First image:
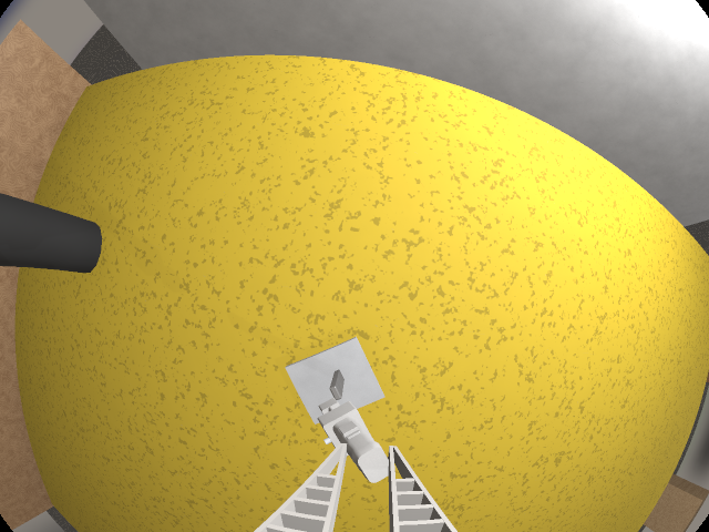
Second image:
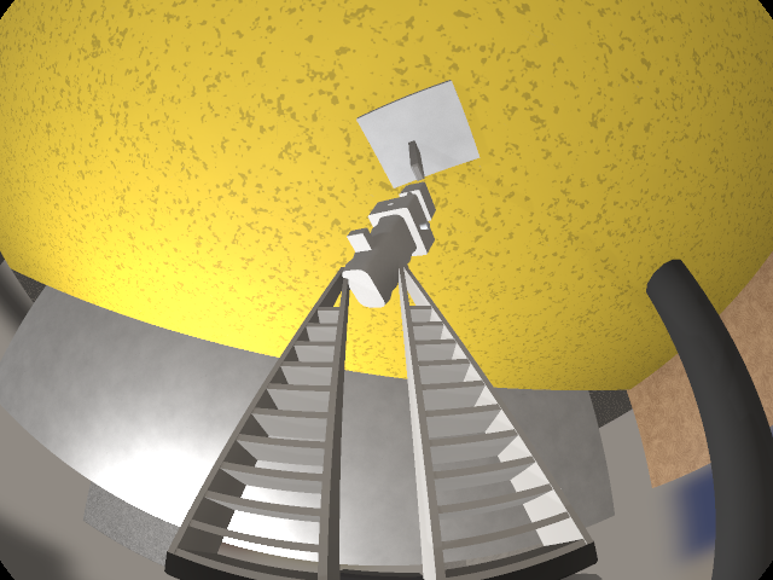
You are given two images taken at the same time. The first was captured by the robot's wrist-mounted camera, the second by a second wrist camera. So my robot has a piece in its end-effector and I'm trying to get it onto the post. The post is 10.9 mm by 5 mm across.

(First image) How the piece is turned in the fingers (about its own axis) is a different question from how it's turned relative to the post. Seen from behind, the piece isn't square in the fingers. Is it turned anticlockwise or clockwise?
anticlockwise

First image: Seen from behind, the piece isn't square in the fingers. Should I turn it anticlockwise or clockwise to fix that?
clockwise

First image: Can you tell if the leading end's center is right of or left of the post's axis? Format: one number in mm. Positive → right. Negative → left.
0.1

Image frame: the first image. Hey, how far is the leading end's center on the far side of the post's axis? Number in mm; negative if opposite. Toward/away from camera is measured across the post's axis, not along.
0.1

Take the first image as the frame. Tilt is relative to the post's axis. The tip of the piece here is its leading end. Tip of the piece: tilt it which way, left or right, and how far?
19.5° to the right

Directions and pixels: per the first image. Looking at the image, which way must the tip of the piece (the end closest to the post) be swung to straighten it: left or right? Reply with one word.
right

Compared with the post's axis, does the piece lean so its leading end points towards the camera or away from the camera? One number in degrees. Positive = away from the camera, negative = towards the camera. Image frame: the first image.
6.4
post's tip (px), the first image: x=335, y=394
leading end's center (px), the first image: x=331, y=412
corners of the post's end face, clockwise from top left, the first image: x=330, y=389, x=335, y=387, x=340, y=398, x=335, y=400
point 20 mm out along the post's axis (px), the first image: x=333, y=404
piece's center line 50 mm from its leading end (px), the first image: x=362, y=450
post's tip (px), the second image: x=417, y=173
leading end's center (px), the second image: x=421, y=198
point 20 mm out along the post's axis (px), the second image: x=419, y=187
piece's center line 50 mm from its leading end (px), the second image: x=380, y=262
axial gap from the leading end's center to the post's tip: 32.0 mm
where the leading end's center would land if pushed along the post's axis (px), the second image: x=417, y=172
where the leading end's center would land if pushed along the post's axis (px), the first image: x=335, y=394

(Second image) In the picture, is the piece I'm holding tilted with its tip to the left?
No

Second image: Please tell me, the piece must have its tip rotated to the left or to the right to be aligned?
To the left.
